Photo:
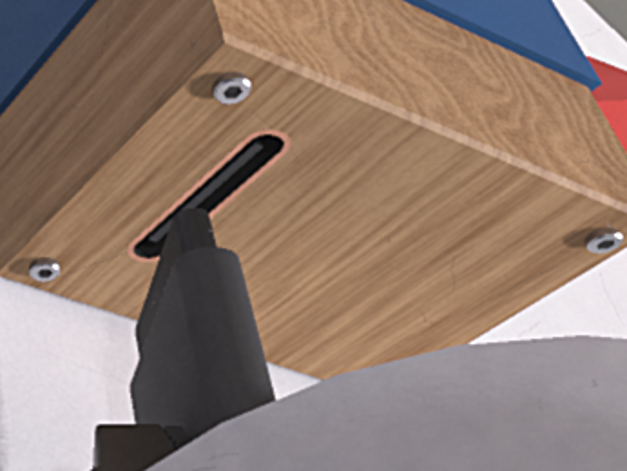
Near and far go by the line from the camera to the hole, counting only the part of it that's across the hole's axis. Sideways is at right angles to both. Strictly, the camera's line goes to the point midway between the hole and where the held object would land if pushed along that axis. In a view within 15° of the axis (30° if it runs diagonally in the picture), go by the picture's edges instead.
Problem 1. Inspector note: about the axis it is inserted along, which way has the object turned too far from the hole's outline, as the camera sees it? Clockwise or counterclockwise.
counterclockwise

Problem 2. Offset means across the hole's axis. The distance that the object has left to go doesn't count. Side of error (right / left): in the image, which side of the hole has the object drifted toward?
Left

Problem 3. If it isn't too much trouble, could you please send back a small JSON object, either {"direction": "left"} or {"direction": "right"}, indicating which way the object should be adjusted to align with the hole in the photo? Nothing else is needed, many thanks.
{"direction": "right"}
